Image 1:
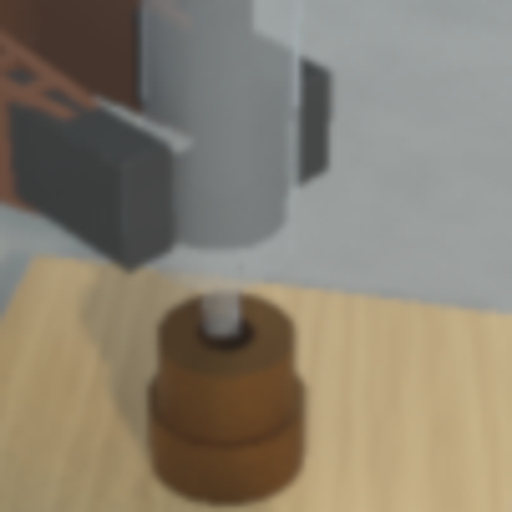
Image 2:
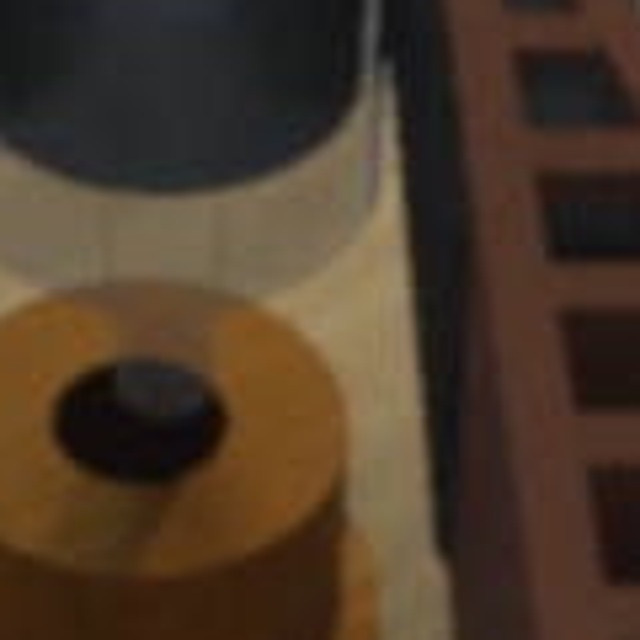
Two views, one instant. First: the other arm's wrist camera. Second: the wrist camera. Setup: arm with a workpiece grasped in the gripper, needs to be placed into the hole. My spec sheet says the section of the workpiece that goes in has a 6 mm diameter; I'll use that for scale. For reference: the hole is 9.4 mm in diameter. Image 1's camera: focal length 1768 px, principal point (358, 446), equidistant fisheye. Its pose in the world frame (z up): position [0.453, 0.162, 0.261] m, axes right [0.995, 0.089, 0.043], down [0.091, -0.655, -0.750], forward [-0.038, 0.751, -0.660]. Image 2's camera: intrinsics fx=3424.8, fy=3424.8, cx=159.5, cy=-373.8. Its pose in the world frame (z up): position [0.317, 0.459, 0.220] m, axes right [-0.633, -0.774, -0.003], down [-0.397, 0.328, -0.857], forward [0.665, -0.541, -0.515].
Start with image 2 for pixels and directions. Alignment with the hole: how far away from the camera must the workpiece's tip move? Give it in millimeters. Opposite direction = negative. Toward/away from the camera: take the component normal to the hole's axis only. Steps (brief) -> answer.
Image 2: tip at (164, 384), hole at (139, 419)
Image 1: tip at (221, 326), hole at (226, 333)
Let g be the gap along the axis, d the offset away from image 2's camera, and s the offset to the right in image 2
s ≈ 1.3 mm
In image 2 it looks 1.8 mm out along the axis: 0.72 g + 0.7 d = 1.8
In image 1 it looks 1.1 mm out along the axis: 0.79 g - 0.45 d - 0.41 s = 1.1
Solving: g = 2.2 mm, d = 0.3 mm
Answer: -0.3
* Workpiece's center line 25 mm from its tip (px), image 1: (220, 189)
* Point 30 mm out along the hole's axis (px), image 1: (225, 169)
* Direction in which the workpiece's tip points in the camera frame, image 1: [-0.04, 0.75, 0.66]
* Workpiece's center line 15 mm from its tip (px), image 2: (163, 159)
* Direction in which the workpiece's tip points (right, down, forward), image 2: [0.00, 0.86, 0.51]
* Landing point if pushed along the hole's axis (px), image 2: (164, 416)
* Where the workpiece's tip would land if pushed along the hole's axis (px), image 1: (221, 337)
